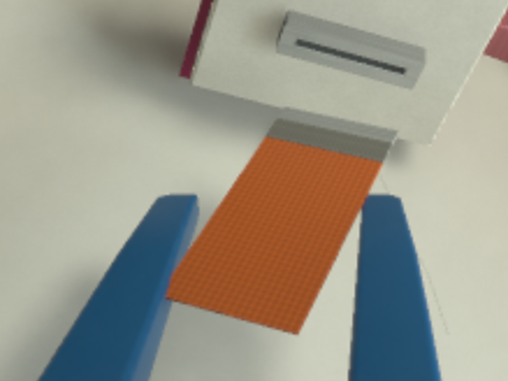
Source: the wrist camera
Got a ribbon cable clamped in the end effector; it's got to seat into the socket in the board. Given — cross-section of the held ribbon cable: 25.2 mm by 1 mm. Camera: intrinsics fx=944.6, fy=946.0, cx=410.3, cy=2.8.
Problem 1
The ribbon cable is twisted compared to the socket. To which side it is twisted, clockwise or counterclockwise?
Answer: Counterclockwise

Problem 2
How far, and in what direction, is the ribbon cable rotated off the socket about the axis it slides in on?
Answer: 20 degrees counterclockwise

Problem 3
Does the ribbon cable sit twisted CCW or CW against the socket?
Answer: It sits twisted 20° CCW.

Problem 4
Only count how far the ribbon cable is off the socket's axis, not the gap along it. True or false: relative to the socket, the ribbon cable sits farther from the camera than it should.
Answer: False

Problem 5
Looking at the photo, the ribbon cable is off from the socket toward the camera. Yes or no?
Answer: Yes

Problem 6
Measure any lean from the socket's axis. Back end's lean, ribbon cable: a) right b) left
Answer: b

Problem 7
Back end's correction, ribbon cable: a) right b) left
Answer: a

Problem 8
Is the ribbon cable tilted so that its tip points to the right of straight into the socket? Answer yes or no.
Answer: yes

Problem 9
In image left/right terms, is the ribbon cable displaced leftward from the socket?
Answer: Yes

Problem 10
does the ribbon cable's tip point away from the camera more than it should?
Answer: yes
